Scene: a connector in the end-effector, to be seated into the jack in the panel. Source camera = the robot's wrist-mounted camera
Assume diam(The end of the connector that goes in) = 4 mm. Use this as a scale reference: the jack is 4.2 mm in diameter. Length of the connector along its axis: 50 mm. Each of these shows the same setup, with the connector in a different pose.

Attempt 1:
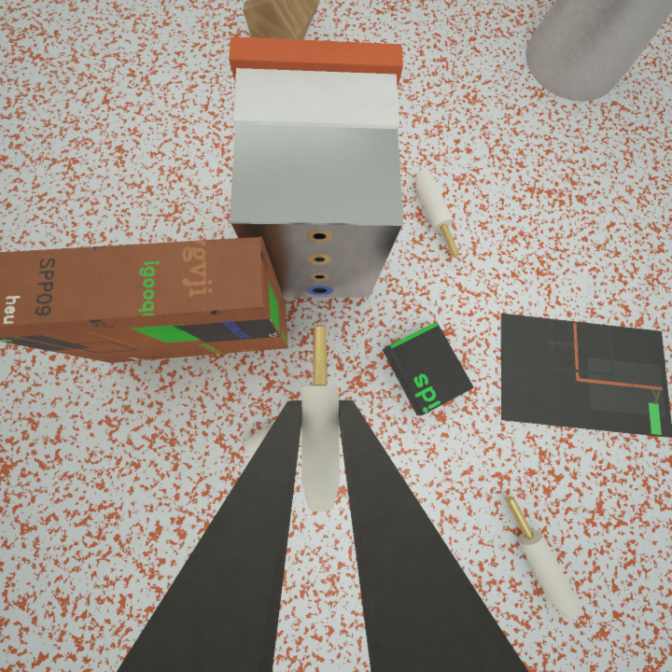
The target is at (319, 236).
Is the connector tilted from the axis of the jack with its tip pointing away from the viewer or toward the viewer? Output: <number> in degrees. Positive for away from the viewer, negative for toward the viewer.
0

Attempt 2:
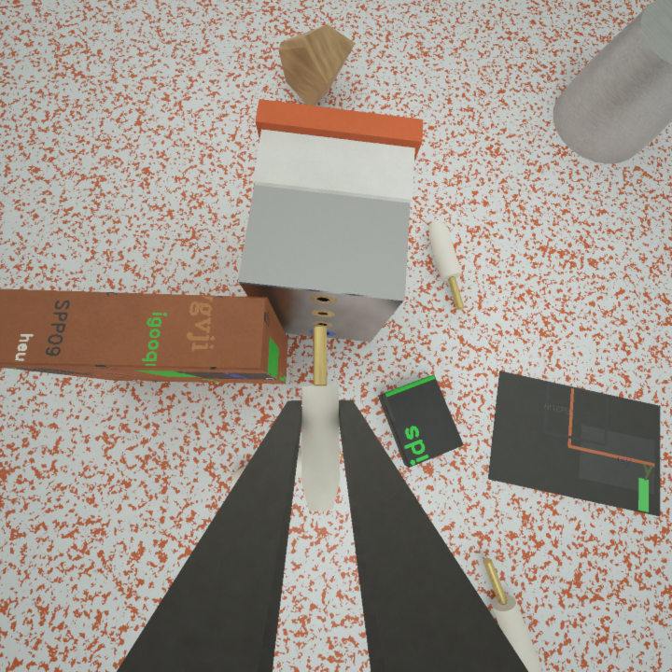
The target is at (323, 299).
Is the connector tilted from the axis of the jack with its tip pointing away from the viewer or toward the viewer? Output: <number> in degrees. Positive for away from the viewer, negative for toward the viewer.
0

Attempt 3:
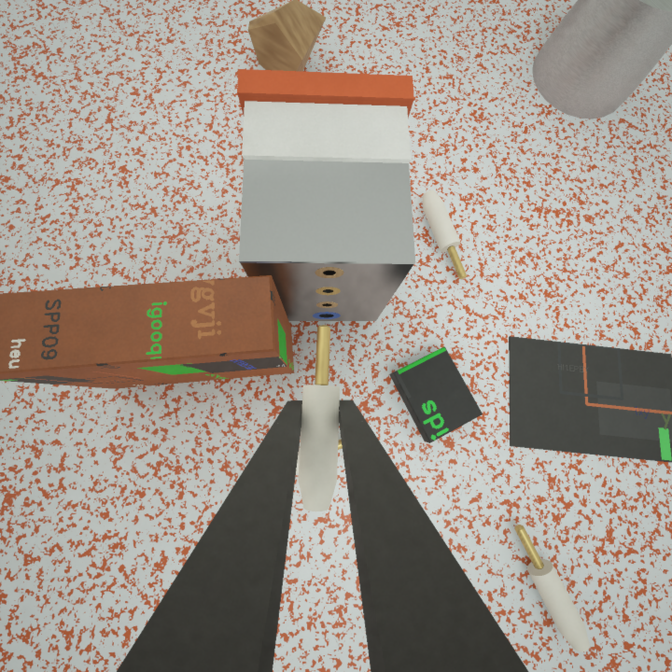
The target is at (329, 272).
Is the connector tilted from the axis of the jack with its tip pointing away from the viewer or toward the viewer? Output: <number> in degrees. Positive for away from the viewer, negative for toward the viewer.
1

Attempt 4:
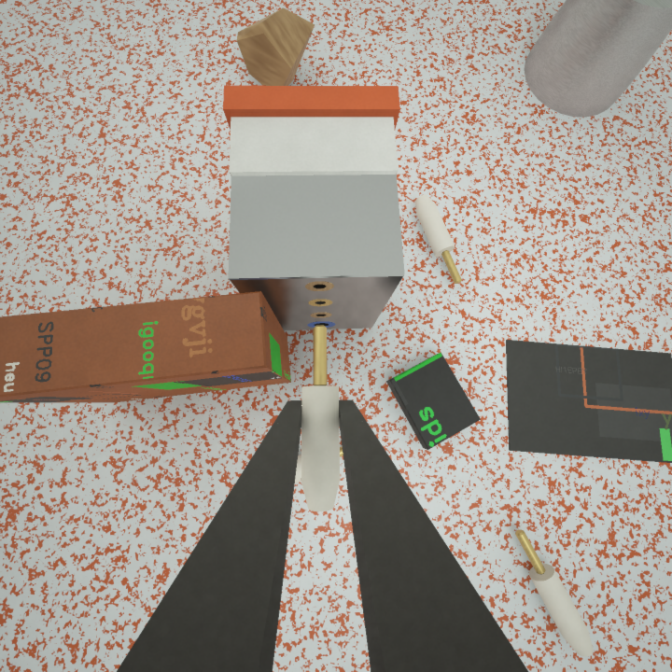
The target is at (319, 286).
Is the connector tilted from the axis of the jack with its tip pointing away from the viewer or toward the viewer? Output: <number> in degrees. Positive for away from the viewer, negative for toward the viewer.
0

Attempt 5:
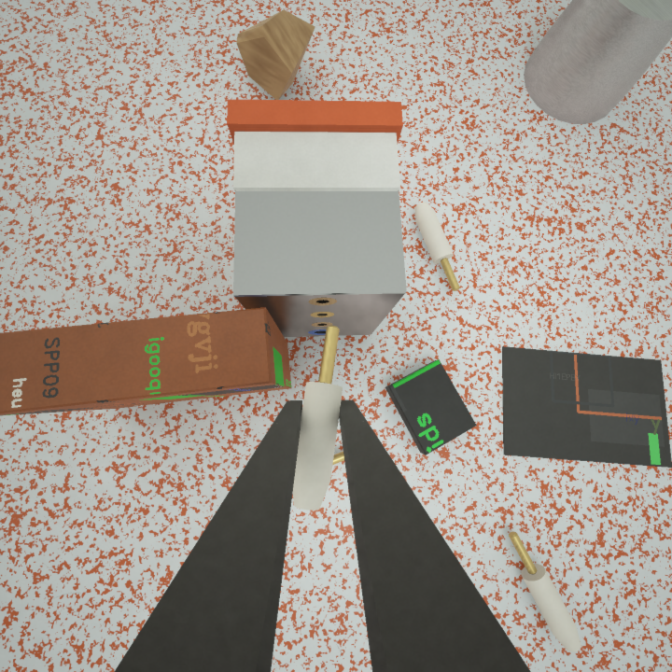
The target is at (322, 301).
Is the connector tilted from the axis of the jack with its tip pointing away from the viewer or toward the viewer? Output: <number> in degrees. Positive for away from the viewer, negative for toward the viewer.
6

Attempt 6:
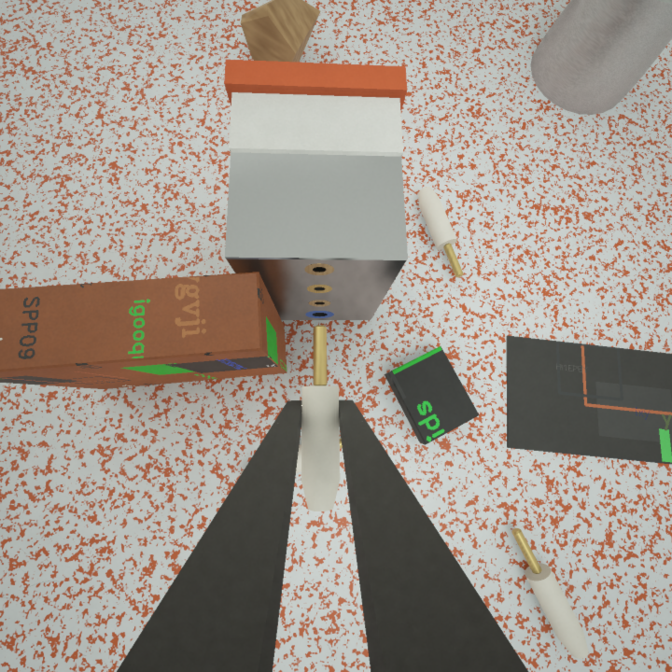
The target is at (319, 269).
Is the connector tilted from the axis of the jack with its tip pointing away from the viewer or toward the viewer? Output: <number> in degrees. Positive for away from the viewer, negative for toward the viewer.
0
